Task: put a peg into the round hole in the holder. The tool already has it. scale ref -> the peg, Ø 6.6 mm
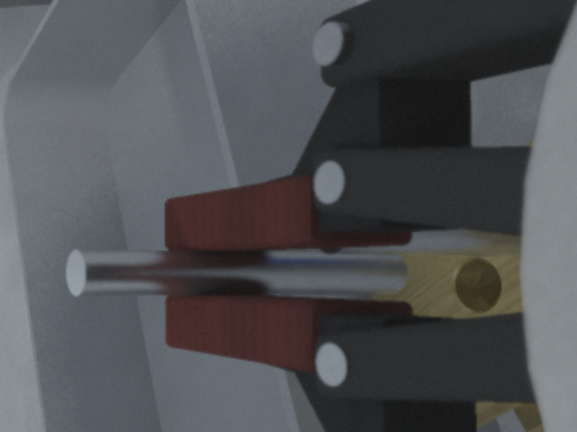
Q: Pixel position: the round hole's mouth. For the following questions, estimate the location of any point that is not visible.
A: (475, 285)
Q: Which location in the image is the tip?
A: (389, 272)
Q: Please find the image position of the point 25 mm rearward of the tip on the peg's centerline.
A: (240, 272)
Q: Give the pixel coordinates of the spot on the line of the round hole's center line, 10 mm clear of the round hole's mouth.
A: (419, 285)
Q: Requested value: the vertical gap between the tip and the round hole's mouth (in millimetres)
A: 16.0
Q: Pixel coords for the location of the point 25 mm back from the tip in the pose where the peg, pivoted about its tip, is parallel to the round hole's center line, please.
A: (240, 272)
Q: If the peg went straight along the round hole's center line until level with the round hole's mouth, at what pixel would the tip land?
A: (480, 273)
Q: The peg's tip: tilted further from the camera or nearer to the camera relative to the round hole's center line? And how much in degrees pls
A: 0°
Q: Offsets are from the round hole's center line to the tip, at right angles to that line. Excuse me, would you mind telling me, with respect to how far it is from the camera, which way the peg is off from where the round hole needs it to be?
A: Too near the camera
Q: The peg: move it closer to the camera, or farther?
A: Farther
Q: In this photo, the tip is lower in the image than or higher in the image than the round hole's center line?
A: higher
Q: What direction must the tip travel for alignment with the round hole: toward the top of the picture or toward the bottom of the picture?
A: down
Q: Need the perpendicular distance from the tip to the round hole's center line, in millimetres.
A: 2.1
